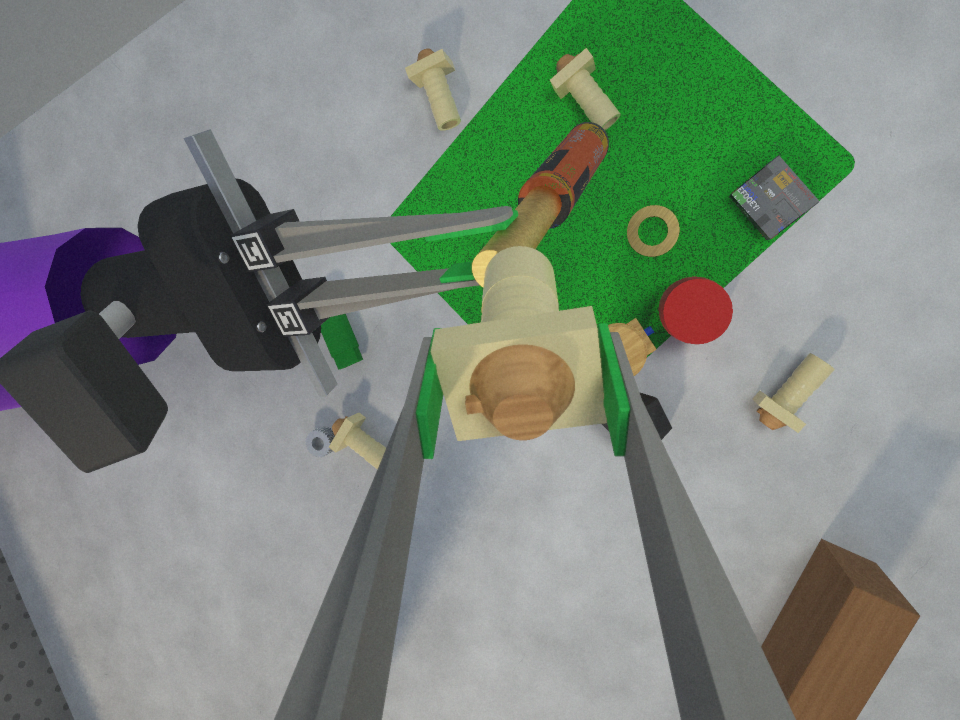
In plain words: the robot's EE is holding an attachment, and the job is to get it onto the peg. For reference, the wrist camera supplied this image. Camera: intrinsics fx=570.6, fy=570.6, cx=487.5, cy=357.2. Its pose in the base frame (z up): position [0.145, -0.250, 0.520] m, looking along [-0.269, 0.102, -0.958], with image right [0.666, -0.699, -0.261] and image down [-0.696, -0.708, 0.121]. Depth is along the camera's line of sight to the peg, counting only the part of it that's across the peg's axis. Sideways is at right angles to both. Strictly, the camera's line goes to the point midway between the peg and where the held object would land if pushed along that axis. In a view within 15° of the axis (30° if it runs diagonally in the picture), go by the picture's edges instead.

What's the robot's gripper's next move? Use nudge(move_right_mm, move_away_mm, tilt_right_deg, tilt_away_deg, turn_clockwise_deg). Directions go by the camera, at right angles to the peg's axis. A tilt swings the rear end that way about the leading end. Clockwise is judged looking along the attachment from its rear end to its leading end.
nudge(-8.0, 6.3, -14, 10, 0)
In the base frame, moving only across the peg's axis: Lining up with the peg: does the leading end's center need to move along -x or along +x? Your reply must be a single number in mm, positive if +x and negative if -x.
-6.8
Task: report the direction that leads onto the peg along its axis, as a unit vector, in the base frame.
[0.40, 0.24, -0.89]
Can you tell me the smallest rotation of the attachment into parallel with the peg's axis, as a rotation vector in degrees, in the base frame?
[-12, -10, -8]
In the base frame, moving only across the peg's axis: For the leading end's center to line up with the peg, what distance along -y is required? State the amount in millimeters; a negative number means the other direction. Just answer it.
-7.5
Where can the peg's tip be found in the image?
(493, 271)
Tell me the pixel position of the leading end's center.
(519, 278)
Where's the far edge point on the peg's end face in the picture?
(482, 287)
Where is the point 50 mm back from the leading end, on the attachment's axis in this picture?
(521, 371)
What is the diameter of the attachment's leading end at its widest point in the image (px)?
70 px
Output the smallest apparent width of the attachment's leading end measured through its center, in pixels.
63 px
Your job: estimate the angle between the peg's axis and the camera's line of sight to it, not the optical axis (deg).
33°
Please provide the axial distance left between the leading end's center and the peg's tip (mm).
4.5 mm
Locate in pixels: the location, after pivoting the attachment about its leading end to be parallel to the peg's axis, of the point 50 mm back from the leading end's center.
(460, 369)
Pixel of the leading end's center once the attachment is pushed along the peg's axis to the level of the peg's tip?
(523, 272)
